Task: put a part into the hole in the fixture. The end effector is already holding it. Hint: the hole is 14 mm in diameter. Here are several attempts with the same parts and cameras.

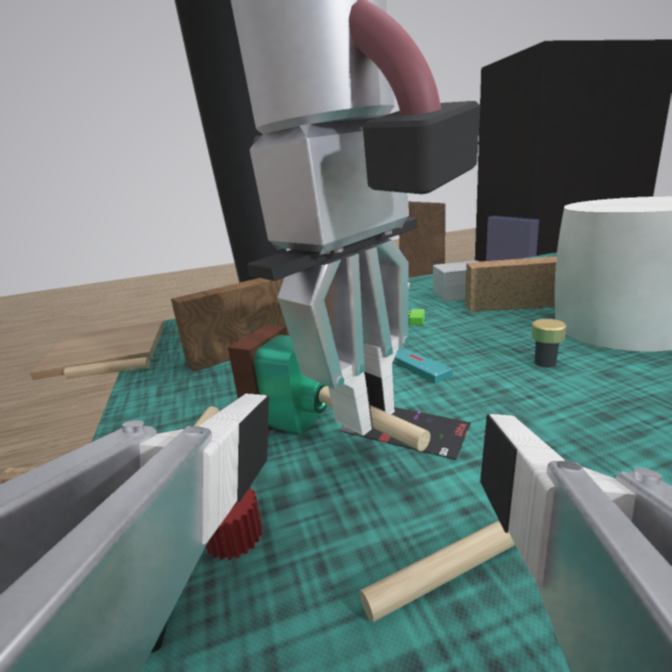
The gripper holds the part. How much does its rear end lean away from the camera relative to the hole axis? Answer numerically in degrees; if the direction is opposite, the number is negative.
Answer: -17

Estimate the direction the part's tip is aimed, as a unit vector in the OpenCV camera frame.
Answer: [-0.68, -0.21, 0.71]

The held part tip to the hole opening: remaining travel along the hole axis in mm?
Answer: 3 mm

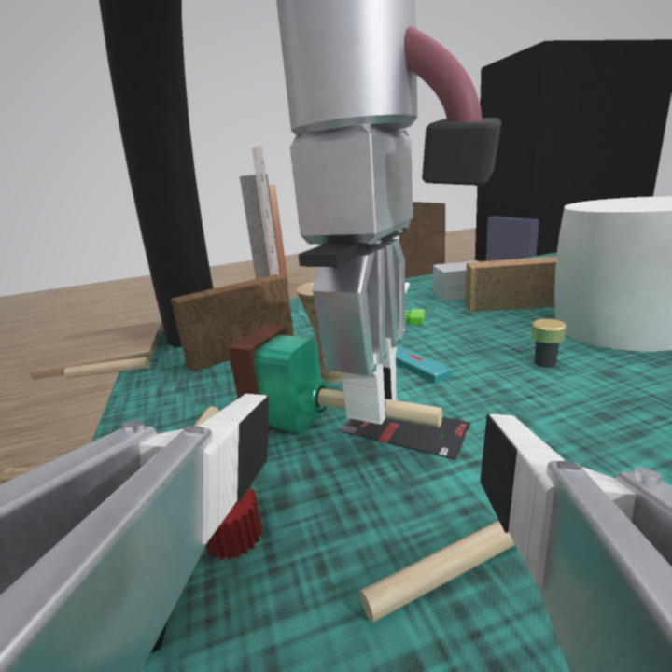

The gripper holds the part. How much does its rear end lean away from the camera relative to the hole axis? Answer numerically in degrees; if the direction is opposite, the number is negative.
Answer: 0

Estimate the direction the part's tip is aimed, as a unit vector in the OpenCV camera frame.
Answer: [-0.89, -0.08, 0.45]

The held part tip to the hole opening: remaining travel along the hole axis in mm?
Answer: 0 mm

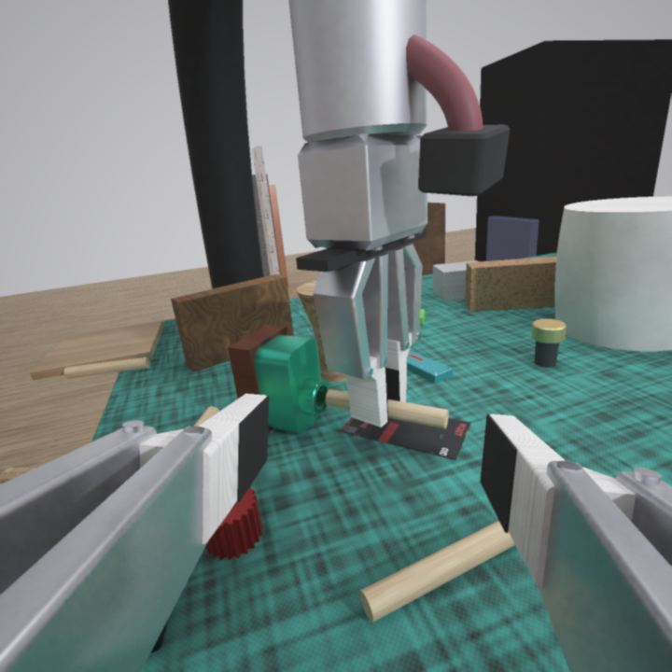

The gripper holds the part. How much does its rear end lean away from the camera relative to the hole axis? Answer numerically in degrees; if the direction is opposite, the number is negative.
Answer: 0

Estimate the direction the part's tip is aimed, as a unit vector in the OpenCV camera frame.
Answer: [-0.89, -0.09, 0.45]

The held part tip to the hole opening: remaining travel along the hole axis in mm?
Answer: 3 mm
